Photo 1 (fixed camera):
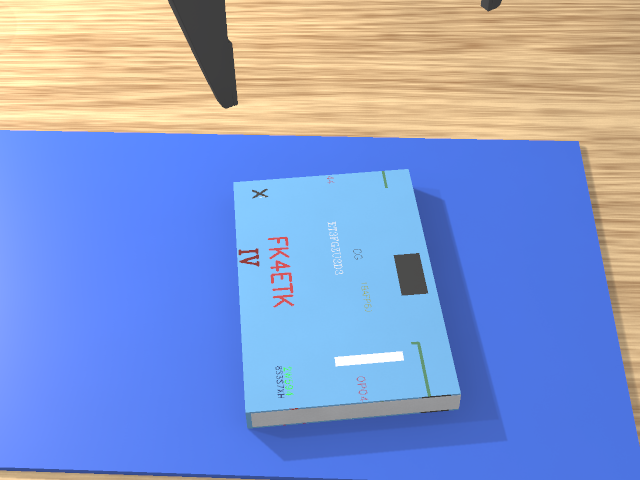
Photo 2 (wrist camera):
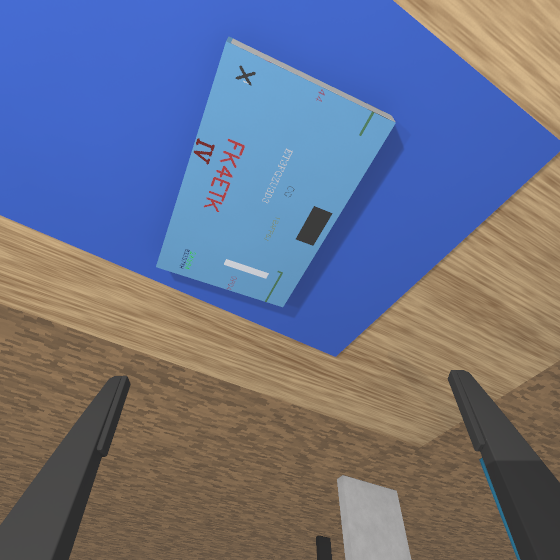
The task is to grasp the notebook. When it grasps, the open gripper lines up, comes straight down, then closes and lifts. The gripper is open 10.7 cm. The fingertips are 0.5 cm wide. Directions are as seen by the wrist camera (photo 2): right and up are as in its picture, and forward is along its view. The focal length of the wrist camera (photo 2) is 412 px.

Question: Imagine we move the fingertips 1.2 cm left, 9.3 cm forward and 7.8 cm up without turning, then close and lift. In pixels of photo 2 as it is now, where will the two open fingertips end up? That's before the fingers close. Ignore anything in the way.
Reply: (169, 201) and (359, 197)

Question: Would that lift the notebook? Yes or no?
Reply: Yes
